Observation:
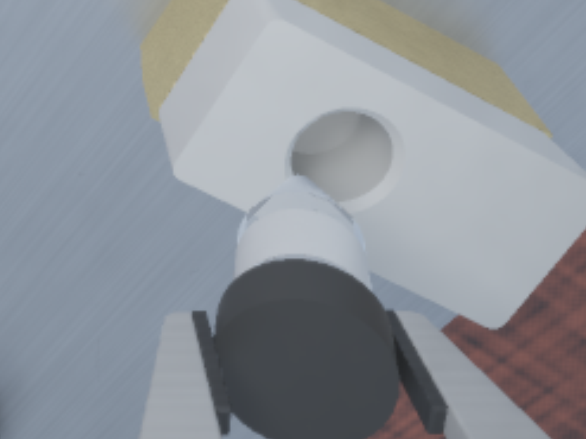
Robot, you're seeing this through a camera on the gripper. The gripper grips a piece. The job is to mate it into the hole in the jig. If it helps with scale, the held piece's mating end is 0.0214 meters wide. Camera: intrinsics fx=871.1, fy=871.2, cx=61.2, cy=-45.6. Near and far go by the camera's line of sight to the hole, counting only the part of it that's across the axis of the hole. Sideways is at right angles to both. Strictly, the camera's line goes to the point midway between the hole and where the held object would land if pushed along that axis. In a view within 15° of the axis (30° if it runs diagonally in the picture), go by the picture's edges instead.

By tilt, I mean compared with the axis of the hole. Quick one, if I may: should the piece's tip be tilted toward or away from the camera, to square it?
Toward
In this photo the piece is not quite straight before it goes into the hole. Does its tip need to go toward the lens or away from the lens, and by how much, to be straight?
Toward the lens, 8°
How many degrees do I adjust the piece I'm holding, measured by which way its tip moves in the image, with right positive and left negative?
-13°
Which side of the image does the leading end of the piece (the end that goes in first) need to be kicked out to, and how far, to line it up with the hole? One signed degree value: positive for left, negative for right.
13°
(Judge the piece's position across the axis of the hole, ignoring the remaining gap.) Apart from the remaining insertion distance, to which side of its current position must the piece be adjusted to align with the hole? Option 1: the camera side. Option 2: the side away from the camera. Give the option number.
2
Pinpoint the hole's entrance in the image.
(344, 162)
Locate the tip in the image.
(299, 187)
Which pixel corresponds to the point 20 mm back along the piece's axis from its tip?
(300, 249)
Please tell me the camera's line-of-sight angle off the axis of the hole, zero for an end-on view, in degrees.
36°
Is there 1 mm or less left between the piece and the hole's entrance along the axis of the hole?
No
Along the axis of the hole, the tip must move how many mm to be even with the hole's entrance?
16.3 mm
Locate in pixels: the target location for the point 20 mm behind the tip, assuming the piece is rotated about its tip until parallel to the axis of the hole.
(331, 252)
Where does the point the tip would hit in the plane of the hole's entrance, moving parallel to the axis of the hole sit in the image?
(277, 144)
